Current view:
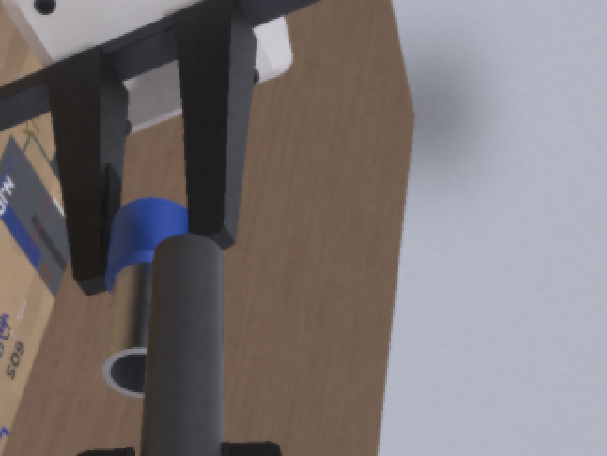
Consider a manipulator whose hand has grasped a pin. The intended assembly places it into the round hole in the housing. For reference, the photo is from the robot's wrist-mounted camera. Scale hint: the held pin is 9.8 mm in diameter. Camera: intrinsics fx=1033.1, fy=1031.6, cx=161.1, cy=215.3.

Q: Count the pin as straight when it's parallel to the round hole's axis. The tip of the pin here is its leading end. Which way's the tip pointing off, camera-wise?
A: Toward the camera.
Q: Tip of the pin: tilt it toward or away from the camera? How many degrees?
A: Away, 2°
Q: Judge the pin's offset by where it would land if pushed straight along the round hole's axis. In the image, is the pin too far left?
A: No
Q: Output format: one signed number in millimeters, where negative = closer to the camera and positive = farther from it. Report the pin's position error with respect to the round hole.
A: -29.3
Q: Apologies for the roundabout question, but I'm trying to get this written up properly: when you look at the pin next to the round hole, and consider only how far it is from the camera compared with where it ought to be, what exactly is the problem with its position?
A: It's too close to the camera
